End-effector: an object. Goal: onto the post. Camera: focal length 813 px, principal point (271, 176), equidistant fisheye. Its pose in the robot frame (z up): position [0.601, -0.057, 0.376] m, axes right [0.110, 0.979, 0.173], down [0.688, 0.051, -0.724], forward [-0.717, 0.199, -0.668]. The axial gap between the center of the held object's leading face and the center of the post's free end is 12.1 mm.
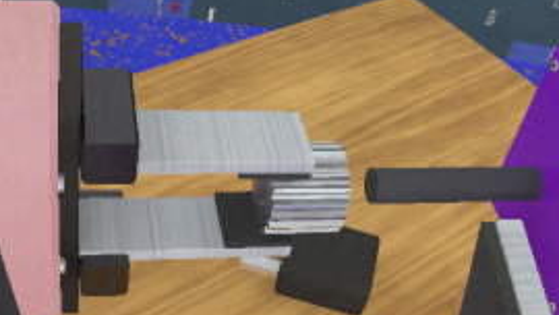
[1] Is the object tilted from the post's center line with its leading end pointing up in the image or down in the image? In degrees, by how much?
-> 0°
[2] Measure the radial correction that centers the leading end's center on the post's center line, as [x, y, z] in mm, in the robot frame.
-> [0.0, 0.0, 0.1]
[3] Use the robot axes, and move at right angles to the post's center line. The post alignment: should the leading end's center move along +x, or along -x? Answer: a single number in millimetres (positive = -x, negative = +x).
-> 0
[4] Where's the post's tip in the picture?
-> (370, 186)
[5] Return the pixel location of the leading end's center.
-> (335, 186)
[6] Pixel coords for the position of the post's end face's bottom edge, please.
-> (371, 204)
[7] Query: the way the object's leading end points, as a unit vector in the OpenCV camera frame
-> [0.97, -0.01, 0.26]
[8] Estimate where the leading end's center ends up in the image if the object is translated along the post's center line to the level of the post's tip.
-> (370, 186)
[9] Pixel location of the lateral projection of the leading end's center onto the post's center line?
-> (335, 186)
